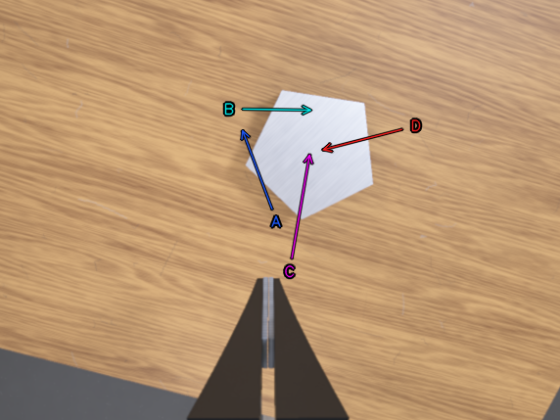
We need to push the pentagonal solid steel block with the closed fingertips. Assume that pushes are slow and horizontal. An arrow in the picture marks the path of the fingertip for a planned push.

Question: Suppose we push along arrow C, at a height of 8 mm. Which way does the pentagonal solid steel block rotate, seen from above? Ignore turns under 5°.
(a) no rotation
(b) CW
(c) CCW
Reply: a
